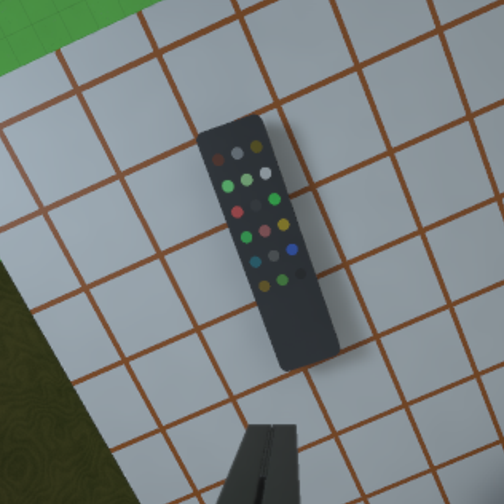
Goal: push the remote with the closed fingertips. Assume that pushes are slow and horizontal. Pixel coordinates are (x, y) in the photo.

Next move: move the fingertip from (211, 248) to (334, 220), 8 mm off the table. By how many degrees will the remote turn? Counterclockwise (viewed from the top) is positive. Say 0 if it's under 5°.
-46
